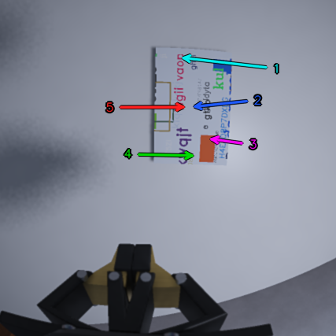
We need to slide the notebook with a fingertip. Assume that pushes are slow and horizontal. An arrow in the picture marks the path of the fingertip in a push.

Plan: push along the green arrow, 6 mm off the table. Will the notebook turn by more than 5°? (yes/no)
yes
